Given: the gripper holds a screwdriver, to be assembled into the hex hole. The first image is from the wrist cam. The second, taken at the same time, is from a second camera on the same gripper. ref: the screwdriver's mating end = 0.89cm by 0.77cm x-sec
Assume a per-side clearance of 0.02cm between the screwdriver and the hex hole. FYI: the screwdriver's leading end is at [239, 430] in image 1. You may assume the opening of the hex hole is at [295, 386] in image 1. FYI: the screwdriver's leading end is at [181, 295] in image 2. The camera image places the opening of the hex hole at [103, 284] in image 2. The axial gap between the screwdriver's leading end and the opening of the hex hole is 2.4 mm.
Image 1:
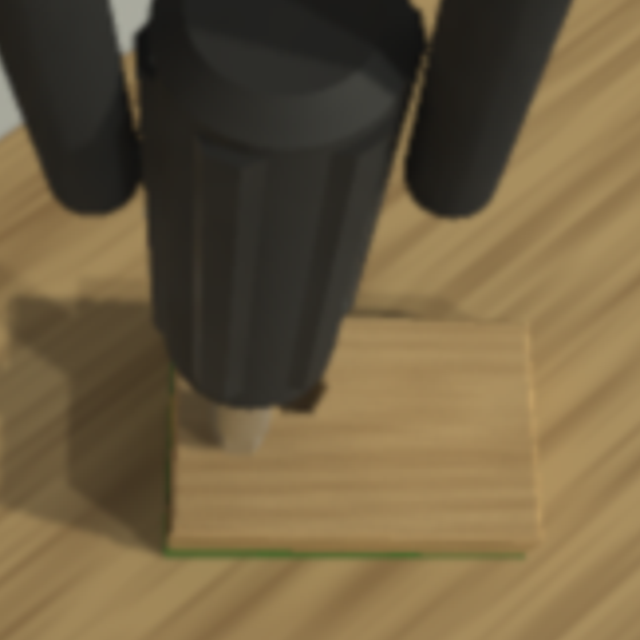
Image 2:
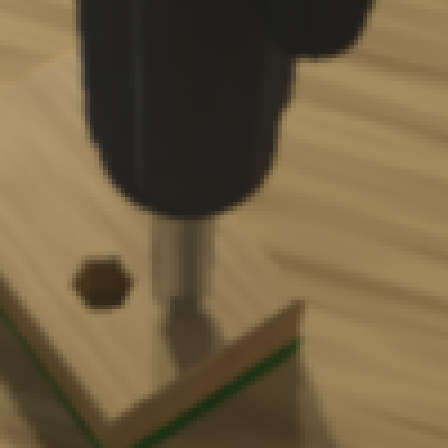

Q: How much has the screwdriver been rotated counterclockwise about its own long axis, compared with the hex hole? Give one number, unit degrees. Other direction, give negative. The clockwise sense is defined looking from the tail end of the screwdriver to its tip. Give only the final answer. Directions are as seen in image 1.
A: 0
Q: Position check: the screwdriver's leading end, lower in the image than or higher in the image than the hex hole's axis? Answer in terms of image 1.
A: Lower
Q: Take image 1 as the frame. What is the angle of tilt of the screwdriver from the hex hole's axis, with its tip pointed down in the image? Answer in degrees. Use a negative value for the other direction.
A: +2
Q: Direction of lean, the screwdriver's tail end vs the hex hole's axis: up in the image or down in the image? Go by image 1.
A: Up
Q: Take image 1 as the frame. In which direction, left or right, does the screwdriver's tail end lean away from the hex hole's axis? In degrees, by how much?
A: Left, 2 degrees
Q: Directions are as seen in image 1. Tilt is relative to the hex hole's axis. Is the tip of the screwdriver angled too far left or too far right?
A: Too far right
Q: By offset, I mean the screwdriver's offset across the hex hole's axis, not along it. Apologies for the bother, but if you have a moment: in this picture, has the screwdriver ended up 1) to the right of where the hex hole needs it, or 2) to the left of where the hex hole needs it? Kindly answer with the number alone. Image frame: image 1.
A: 2
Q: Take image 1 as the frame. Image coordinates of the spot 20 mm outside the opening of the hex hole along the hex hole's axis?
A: [309, 350]
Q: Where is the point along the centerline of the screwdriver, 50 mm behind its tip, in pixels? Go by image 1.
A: [251, 321]
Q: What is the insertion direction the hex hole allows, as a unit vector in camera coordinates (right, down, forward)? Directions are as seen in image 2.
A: [0.07, 0.50, 0.86]
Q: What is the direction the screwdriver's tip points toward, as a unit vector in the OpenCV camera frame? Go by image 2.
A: [0.08, 0.46, 0.89]
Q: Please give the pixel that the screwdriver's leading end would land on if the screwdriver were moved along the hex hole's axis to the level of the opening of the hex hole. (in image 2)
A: [181, 302]
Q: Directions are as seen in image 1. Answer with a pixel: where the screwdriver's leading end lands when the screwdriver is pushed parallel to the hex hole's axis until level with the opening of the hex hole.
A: [238, 434]
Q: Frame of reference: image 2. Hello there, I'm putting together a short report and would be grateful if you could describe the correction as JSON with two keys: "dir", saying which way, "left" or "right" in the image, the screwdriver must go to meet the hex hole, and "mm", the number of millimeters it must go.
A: {"dir": "left", "mm": 11.6}
